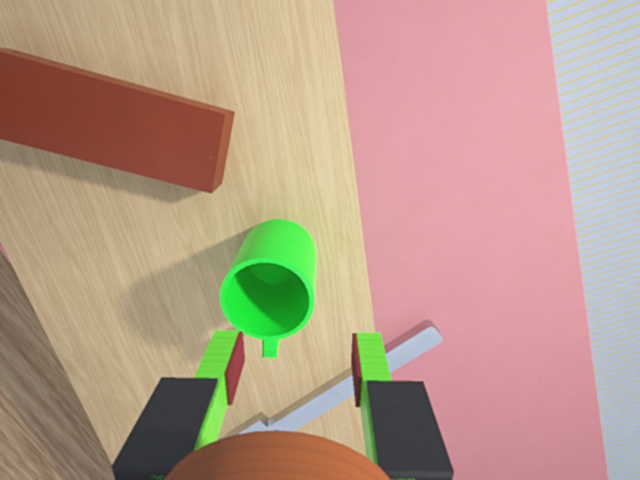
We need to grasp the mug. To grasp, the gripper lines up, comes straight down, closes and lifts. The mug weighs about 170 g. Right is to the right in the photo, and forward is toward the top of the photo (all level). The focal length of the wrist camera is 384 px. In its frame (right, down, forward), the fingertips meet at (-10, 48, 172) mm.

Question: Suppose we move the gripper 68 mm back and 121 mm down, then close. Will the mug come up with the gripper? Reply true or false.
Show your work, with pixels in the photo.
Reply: Open fingertips: (279, 321) and (338, 322)
Their height above the table: 59 mm
Way in: a finger hits the mug at (273, 335).
Answer: false

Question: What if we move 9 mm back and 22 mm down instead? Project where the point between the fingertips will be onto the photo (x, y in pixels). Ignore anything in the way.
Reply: (300, 333)

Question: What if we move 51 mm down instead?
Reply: (303, 290)
